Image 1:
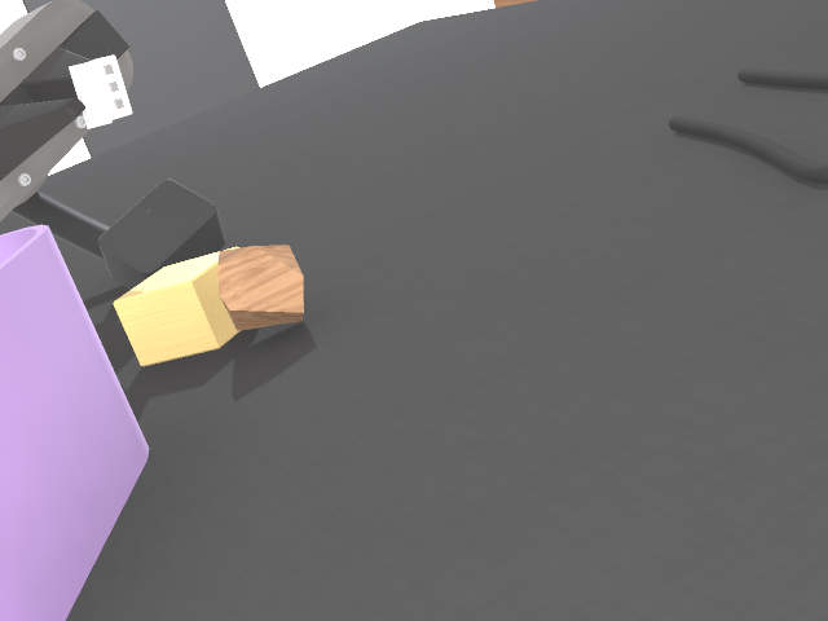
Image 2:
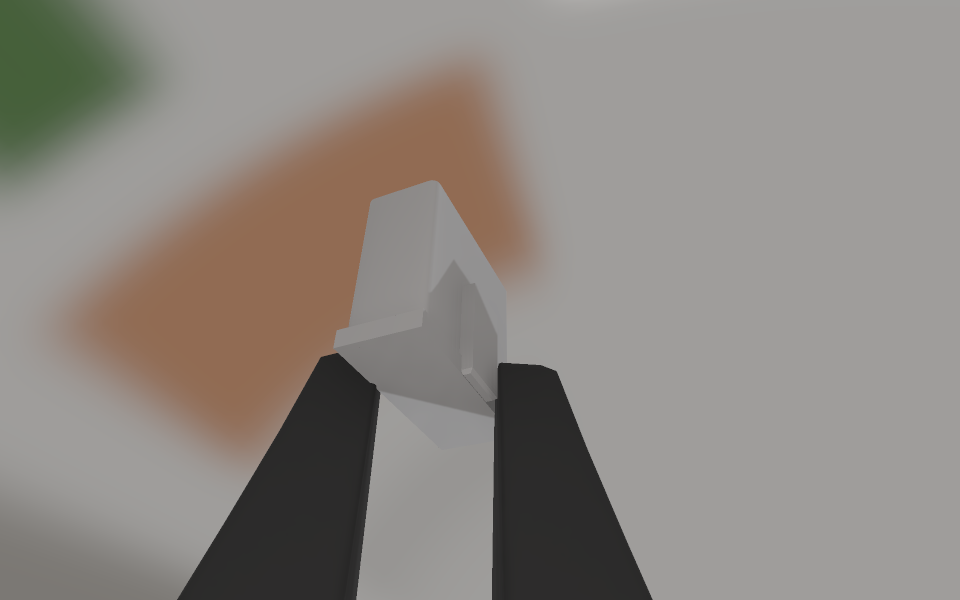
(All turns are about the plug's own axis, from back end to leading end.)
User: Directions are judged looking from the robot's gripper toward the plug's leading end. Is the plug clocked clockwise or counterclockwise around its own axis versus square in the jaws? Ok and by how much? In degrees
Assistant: 28.0° counterclockwise
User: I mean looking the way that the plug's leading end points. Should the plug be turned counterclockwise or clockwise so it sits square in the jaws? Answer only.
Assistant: Clockwise
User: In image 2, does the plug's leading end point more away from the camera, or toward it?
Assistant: Away
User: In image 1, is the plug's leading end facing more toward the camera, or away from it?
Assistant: Toward
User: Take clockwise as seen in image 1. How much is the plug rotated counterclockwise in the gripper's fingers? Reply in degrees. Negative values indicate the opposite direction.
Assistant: -28.0
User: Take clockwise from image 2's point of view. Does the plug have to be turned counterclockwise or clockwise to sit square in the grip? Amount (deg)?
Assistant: 28.0° clockwise
